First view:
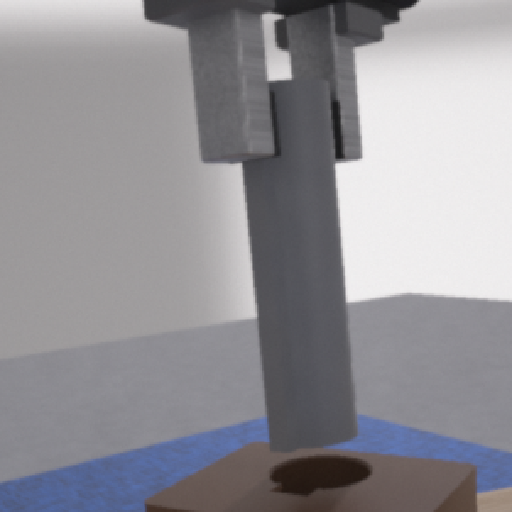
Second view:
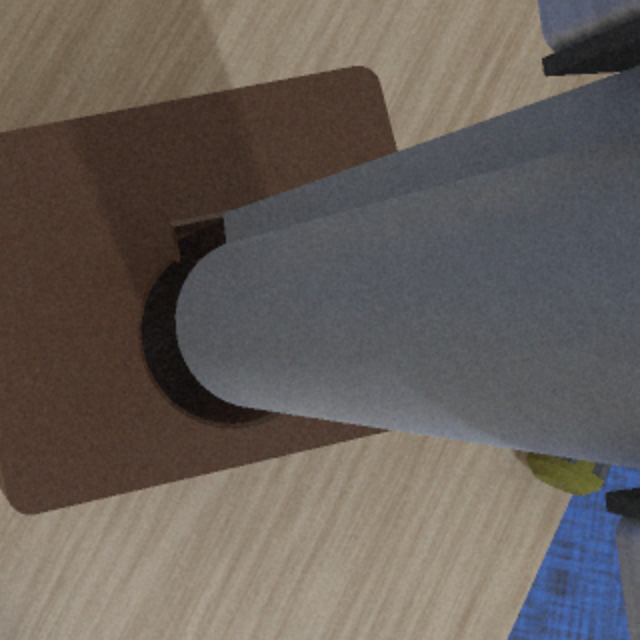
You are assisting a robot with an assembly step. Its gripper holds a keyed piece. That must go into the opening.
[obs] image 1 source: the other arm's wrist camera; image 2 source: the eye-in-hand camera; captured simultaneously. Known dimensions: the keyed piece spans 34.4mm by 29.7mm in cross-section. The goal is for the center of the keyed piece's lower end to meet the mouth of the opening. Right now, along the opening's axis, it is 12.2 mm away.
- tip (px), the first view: (314, 437)
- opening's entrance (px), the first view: (320, 471)
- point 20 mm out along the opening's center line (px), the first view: (317, 413)
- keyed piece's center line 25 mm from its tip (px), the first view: (307, 362)
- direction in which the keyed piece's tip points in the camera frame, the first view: [0.09, 0.99, 0.12]
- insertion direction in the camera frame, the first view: [0.06, 0.98, 0.18]
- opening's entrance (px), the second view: (230, 332)
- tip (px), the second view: (256, 322)
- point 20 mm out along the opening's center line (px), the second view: (269, 328)
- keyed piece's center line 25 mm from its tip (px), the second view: (324, 318)
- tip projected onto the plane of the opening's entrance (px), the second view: (234, 325)
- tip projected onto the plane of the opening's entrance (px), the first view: (316, 472)
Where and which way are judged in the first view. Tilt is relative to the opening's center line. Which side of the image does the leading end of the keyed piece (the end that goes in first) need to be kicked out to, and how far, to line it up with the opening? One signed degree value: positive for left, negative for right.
2°
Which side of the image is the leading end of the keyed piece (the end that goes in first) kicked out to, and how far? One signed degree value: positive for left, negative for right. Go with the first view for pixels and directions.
-2°
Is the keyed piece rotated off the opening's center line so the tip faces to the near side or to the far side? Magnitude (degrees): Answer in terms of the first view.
near side, 3°
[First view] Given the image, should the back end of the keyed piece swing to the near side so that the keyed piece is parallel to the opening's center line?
yes
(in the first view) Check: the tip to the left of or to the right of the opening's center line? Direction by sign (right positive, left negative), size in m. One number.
-0.001
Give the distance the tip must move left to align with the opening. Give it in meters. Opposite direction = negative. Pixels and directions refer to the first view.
-0.001
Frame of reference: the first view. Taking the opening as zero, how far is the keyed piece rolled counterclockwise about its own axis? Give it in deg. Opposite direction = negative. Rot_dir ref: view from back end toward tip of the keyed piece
-6
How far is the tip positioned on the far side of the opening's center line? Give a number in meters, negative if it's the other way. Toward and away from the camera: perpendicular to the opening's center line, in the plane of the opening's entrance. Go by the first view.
-0.001
